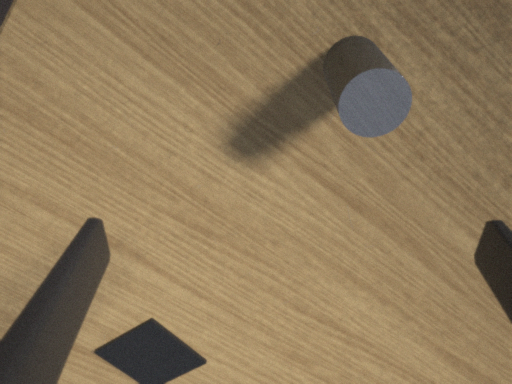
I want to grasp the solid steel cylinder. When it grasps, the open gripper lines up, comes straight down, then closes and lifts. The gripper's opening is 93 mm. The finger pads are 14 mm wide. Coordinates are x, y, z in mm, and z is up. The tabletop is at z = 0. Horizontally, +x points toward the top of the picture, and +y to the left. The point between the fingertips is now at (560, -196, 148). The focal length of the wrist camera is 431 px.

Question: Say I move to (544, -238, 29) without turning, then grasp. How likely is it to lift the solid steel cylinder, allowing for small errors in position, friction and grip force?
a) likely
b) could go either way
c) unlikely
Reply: b

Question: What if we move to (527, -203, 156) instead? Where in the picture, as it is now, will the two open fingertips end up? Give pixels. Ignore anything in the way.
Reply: (144, 350) and (482, 353)

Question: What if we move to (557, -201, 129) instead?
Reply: (144, 202) and (464, 204)
